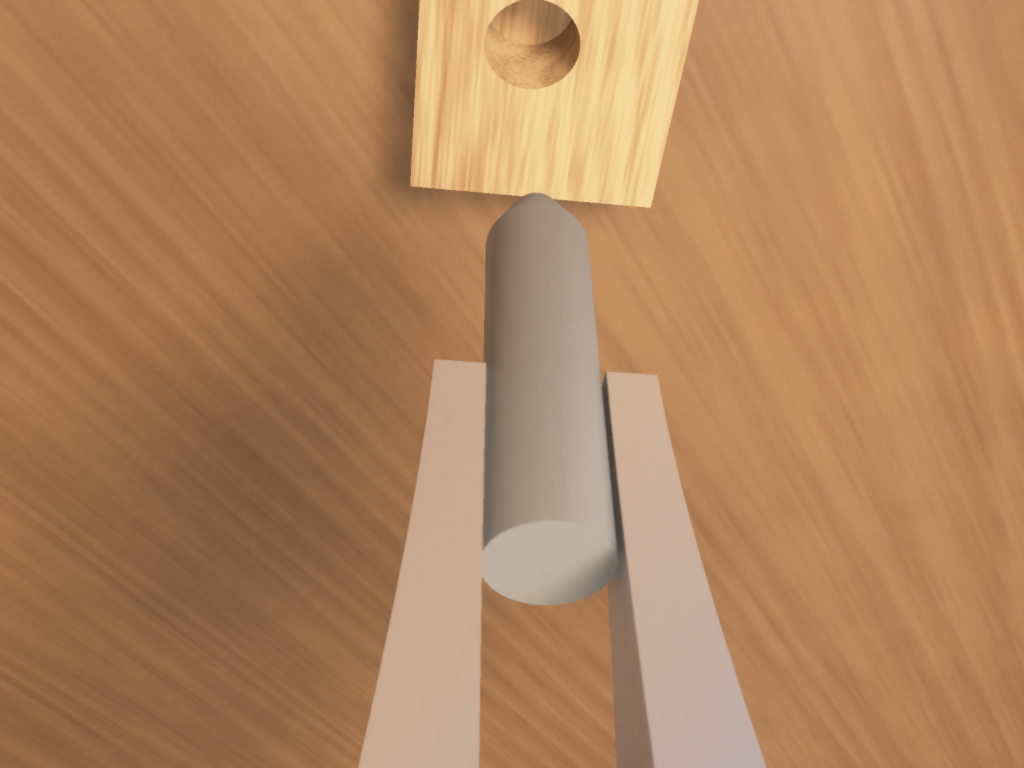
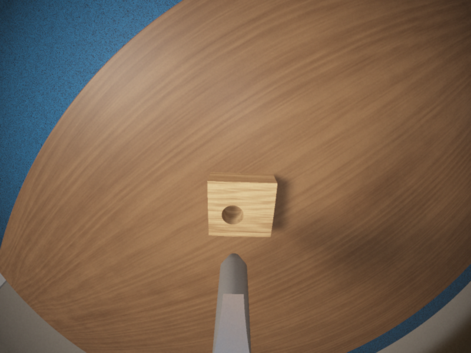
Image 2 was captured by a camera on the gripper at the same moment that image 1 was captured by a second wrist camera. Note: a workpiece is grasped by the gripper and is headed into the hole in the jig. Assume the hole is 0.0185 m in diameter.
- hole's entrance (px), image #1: (532, 45)
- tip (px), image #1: (535, 211)
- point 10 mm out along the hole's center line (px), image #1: (533, 70)
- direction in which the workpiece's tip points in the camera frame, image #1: [-0.01, -0.69, 0.72]
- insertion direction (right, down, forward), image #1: [0.00, -0.69, 0.73]
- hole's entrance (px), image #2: (232, 215)
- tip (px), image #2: (233, 257)
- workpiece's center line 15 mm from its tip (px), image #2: (233, 274)
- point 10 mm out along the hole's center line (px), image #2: (232, 221)
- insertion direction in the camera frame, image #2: [0.01, -0.34, 0.94]
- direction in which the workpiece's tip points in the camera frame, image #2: [0.01, -0.33, 0.94]
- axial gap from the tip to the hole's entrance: 52.3 mm
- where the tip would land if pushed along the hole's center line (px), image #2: (234, 215)
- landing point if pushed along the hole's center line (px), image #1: (530, 54)
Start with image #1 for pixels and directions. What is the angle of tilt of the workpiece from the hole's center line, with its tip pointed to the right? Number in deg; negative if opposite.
0
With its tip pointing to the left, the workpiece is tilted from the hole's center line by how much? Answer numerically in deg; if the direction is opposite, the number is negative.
0
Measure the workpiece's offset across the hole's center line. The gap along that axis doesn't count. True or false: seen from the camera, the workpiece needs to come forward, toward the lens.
True
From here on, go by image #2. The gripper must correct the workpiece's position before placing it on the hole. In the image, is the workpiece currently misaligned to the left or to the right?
To the right
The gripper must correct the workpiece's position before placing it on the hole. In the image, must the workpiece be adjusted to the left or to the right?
To the left
